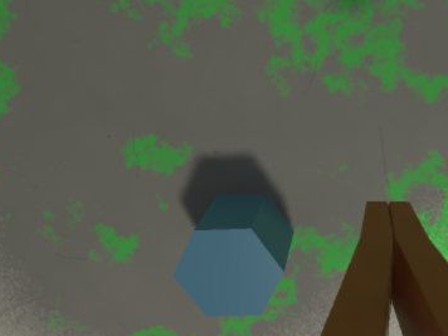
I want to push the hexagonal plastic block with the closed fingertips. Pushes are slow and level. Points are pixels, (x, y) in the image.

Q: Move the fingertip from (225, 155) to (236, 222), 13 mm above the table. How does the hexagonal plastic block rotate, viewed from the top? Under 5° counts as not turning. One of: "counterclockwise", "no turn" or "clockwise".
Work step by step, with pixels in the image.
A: In the image, it goes mostly down.
The center of mass is at (237, 251). Projected to the push's height, it's at (240, 245).
The push's line passes through the center of mass.
Pushing down, through the center of mass, slides it with almost no turn.
Answer: no turn
